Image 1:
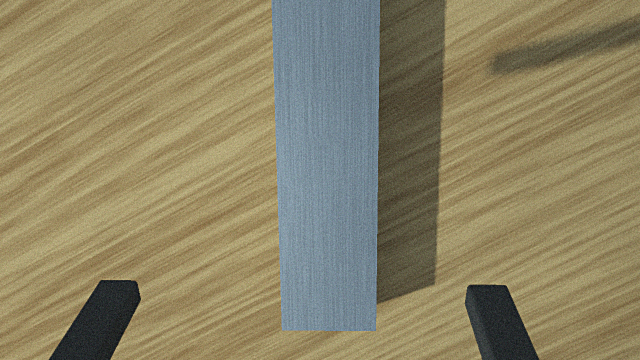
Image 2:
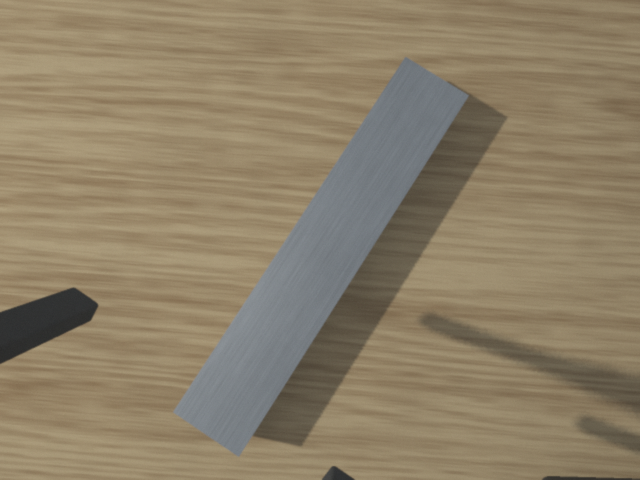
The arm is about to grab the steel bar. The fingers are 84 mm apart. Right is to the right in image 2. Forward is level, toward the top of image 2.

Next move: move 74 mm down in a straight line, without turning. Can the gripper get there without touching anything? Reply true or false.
true
